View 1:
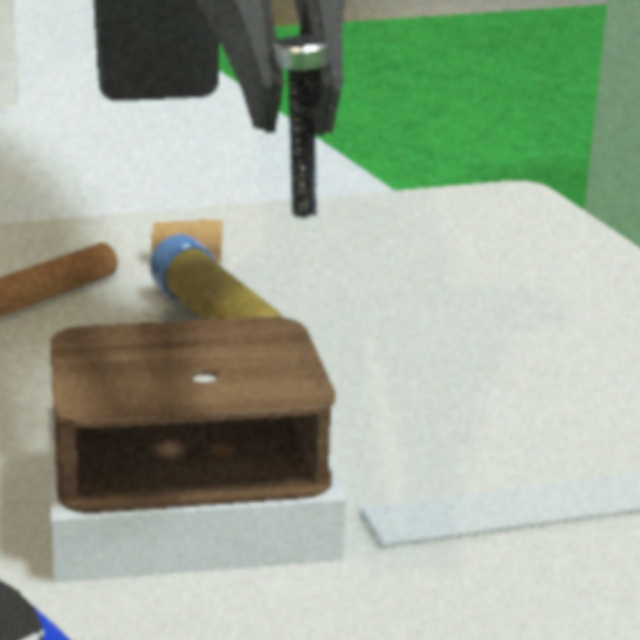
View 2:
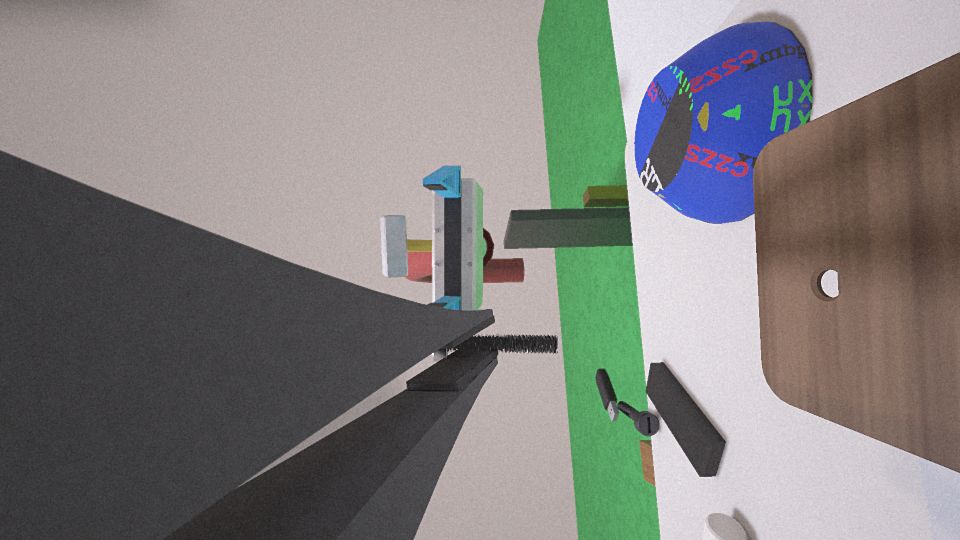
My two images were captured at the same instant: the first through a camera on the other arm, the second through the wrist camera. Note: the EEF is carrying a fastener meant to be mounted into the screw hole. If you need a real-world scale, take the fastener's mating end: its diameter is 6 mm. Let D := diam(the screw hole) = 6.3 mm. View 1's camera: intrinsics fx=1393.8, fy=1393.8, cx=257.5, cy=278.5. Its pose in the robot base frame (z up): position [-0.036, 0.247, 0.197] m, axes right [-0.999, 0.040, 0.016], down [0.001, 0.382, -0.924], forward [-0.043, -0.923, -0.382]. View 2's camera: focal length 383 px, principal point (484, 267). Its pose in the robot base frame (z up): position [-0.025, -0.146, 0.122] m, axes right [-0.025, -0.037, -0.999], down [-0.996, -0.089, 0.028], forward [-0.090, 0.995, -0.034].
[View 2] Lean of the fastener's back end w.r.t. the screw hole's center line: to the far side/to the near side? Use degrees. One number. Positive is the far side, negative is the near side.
0

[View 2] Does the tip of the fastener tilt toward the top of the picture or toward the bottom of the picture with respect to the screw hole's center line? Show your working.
Tip at (556, 344)
20 mm back along its center line: (491, 343)
If it were straight, that would be at (491, 346)
The difference has a component of 3.6 px toward the top of the picture
At about 3.36 px/mm, that's 3.6 / 3.36 = 1.1 mm
Its back end leans asin(1.1 / 20) = 3° that way, so its tip points toward the bottom of the picture
So: Down

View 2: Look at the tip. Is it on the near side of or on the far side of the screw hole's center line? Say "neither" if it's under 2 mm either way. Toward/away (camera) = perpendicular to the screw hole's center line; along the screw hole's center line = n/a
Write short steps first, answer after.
View 2: tip at (556, 344), screw hole at (825, 283)
View 1: tip at (304, 214), screw hole at (204, 374)
Let g be the gap along the axis, d the offset away from view 2's camera, and s the offset downward in view 2
s ≈ 13.2 mm
In view 2 it looks 62.5 mm out along the axis: 0.73 g + 0.69 d - 0.05 s = 62.5
In view 1 it looks 34.1 mm out along the axis: 0.9 g - 0.43 d + 0.11 s = 34.1
Solving: g = 53.1 mm, d = 35.3 mm
So: Far side
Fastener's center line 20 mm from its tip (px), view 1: (302, 124)
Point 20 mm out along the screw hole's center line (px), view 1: (204, 300)
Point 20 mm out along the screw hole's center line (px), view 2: (738, 286)
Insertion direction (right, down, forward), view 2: [1.00, -0.03, 0.03]
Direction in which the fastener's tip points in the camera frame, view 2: [1.00, 0.03, 0.02]
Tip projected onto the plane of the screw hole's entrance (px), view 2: (728, 338)
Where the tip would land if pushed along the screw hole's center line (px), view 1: (297, 435)
